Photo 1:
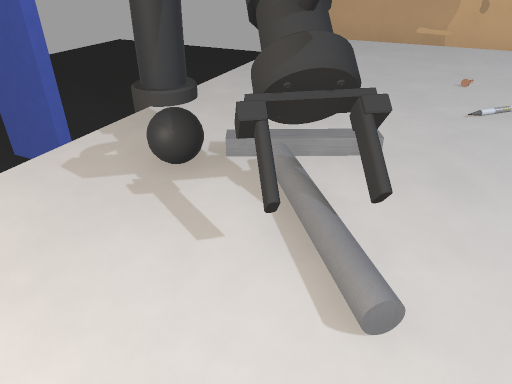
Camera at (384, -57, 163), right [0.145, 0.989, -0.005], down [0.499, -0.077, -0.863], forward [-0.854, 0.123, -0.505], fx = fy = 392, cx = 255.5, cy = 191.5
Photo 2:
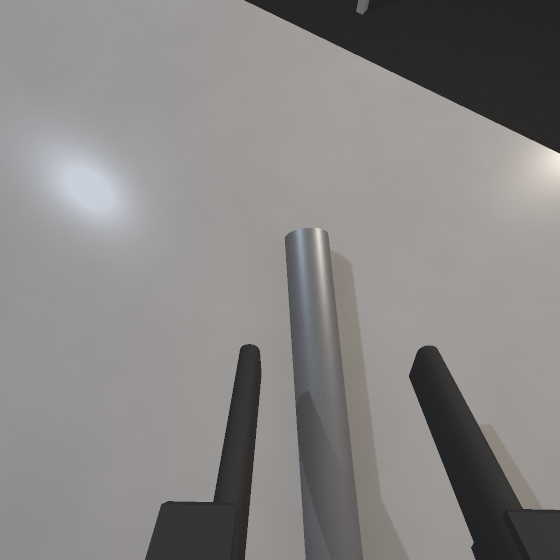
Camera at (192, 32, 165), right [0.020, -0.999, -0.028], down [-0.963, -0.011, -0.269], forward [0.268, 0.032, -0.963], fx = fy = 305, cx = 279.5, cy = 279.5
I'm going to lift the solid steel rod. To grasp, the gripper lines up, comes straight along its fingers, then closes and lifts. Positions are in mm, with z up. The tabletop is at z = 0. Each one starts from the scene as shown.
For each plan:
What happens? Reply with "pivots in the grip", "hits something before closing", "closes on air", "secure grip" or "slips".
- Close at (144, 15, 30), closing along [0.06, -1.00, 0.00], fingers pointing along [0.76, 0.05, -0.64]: slips
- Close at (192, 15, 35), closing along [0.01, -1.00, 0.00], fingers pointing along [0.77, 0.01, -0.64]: closes on air
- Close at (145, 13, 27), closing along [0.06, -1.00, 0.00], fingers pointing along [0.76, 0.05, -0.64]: slips
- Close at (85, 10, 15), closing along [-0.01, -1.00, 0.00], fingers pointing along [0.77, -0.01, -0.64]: pivots in the grip
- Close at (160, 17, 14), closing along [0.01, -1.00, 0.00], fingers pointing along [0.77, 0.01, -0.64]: secure grip
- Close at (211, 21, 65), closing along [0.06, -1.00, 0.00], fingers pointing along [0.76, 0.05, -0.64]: closes on air
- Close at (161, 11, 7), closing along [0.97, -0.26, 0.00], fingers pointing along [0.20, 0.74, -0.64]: hits something before closing
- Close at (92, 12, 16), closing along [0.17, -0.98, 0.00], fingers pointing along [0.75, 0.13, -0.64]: pivots in the grip
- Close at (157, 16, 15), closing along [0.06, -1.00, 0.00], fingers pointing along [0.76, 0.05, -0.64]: secure grip
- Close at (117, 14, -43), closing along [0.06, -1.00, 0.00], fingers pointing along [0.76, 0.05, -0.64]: hits something before closing
